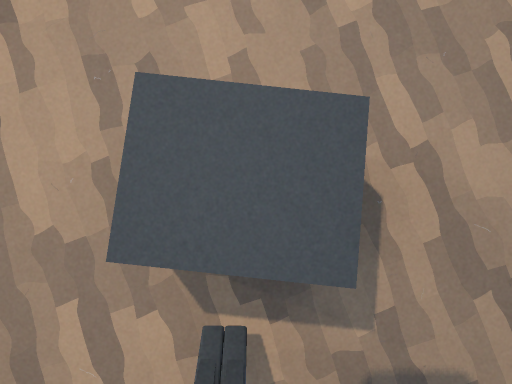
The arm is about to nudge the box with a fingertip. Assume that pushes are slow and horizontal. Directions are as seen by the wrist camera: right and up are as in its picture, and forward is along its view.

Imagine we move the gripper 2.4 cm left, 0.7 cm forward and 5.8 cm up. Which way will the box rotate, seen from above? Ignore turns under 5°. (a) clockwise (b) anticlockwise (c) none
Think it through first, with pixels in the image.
The push goes from (225, 332) to (166, 184).
In the image, it goes mostly up.
The center of mass is at (244, 189). Projected to the push's height, it's at (245, 194).
The push's line passes left of the center of mass.
Pushing up, left of the center of mass, turns it clockwise.
Answer: a
